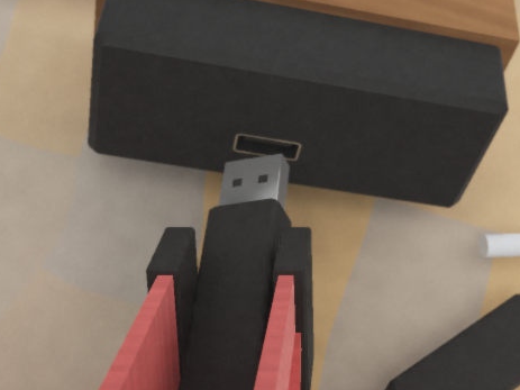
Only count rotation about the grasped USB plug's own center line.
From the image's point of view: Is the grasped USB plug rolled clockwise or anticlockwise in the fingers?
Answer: anticlockwise
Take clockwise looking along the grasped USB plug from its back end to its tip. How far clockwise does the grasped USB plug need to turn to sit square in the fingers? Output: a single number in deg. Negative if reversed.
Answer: 16
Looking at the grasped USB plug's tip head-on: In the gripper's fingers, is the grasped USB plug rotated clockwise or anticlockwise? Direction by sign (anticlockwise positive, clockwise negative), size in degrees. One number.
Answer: -16
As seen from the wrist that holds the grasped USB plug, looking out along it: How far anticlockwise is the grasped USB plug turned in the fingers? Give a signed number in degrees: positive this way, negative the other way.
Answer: 16
